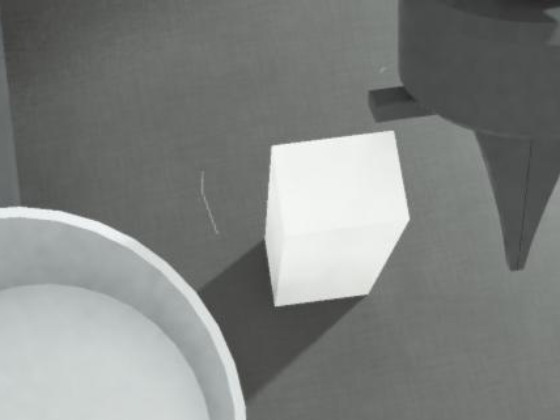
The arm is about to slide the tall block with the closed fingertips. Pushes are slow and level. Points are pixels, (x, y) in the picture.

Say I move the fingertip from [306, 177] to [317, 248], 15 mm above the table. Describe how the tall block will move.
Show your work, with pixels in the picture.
In the picture, it goes mostly down.
The center of mass is at [326, 230]. Projected to the push's height, it's at [318, 257].
The push's line passes through the center of mass.
Pushing down, through the center of mass, slides it with almost no turn.
Answer: It slides along with almost no turn.
